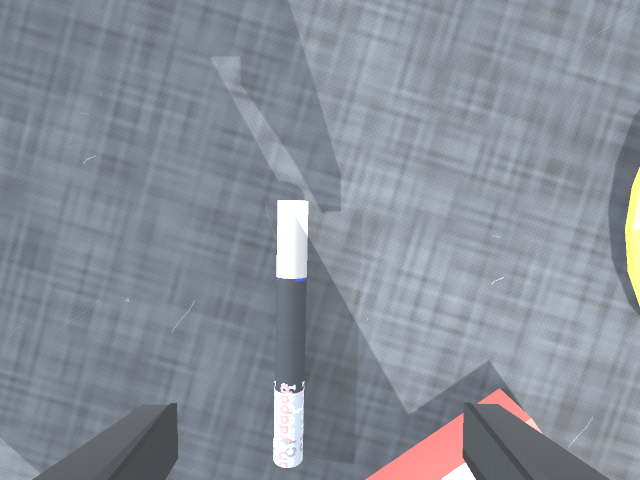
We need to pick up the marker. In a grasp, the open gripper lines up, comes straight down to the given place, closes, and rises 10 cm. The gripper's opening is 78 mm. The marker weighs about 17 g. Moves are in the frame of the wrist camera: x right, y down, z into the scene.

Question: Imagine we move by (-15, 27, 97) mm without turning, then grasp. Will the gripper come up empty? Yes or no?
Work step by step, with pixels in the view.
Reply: Open fingertips: (219, 386) and (363, 386)
Their height above the table: 8 mm
Way in: clear.
The fingers overlap it by 8 mm from their tips.
Width at the pads: 15 mm
Once gripped, the pads press on it about 5° from head-on.
Weight: about 17 g
Center of mass: (290, 331), 30 mm horizontally from the middle of where it's gripped
The pads can hold that.
Answer: No

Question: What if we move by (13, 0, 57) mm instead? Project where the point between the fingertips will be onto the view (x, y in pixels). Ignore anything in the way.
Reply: (349, 361)
